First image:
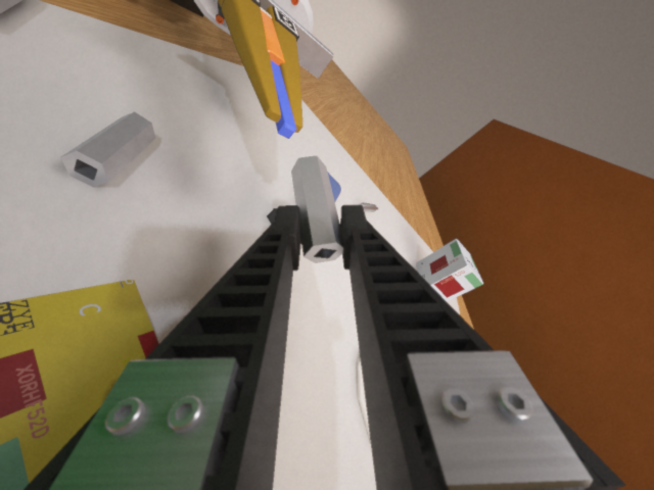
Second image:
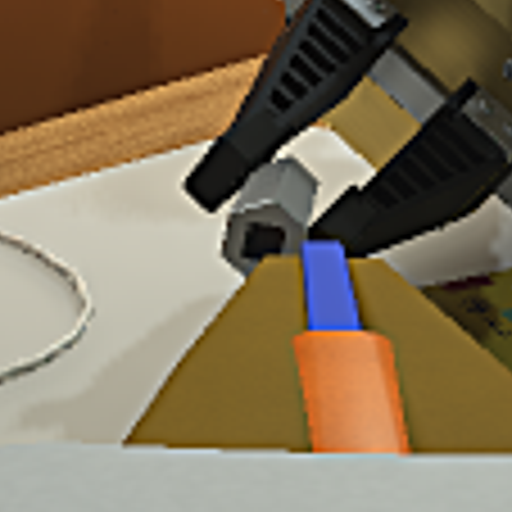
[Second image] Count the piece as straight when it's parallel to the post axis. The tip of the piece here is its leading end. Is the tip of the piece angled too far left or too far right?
Too far left
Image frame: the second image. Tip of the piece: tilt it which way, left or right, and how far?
5° to the right
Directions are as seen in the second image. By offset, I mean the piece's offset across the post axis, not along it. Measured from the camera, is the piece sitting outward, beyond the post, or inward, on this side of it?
Outward
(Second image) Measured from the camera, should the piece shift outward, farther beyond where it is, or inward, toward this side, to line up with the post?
Inward
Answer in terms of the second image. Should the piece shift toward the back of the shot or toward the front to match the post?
Toward the front
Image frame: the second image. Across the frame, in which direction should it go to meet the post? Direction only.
right
